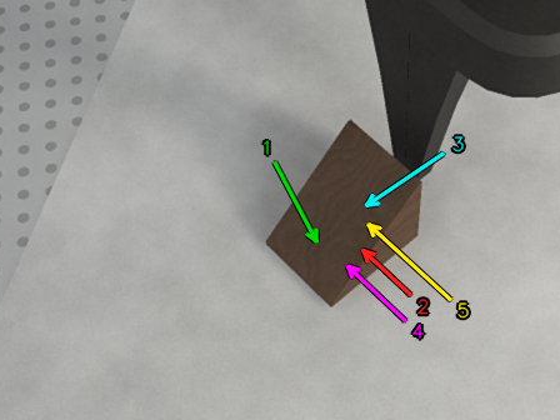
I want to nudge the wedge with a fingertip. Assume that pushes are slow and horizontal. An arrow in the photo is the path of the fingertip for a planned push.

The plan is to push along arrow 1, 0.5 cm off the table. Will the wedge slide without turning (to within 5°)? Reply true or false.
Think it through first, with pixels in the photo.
The push goes from [275, 163] to [316, 241].
In the photo, it goes mostly down.
The center of mass is at [354, 212]. Projected to the push's height, it's at [354, 224].
The push's line passes left of the center of mass.
Pushing down, left of the center of mass, turns it counterclockwise.
Answer: false
